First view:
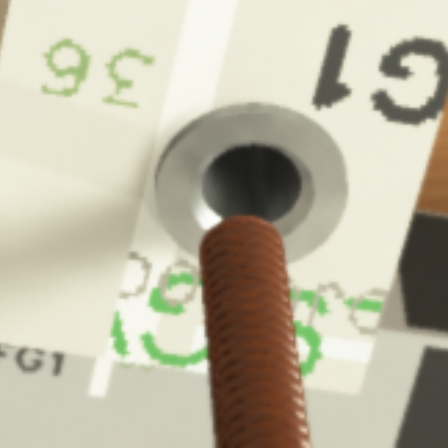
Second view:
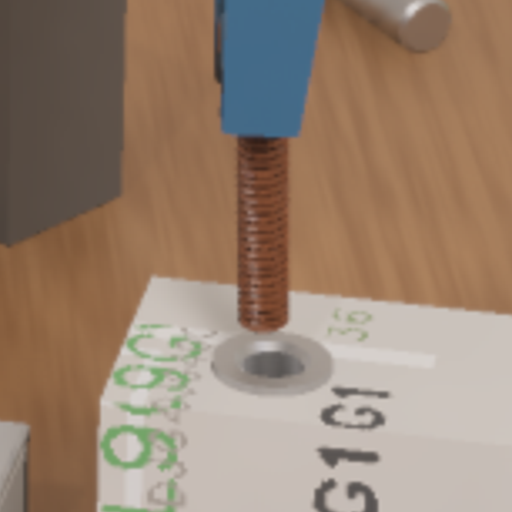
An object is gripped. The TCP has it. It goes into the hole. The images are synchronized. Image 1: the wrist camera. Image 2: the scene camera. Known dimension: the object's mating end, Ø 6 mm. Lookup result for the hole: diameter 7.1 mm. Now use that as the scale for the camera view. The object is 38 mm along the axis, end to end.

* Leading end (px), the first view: (240, 246)
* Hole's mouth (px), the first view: (251, 193)
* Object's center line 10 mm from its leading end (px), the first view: (252, 350)
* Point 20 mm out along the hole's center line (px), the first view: (261, 393)
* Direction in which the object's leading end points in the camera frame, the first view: [-0.09, -0.43, 0.90]
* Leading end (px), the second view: (263, 320)
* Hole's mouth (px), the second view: (272, 359)
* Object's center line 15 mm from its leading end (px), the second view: (263, 204)
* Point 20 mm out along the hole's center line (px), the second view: (279, 199)
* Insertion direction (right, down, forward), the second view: [-0.07, 0.88, 0.46]
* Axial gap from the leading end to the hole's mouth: 4.4 mm
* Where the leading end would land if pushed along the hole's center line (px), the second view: (262, 355)
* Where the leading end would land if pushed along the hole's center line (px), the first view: (239, 206)
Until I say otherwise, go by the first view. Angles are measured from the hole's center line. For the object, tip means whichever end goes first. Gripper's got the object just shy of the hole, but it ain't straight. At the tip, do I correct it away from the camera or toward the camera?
Away
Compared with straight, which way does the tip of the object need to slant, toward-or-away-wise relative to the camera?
Away from the camera
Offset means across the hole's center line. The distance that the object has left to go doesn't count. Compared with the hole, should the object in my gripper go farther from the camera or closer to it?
It should go closer to the camera.
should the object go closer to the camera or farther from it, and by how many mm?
closer to the camera, 1.1 mm
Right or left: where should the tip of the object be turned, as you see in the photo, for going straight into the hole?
right
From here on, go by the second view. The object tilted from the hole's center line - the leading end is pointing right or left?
Right
